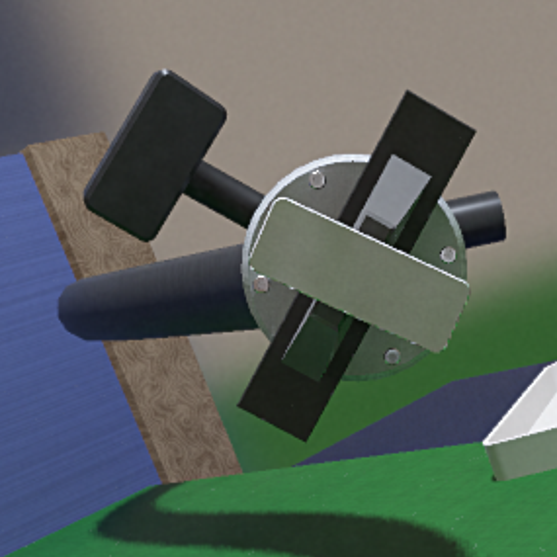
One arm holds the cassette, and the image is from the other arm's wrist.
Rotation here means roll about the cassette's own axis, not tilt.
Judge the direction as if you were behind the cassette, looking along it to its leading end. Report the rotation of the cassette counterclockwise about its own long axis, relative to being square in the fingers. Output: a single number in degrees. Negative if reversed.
-4

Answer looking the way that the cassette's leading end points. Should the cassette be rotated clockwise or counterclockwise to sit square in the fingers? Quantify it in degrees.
counterclockwise, 4°
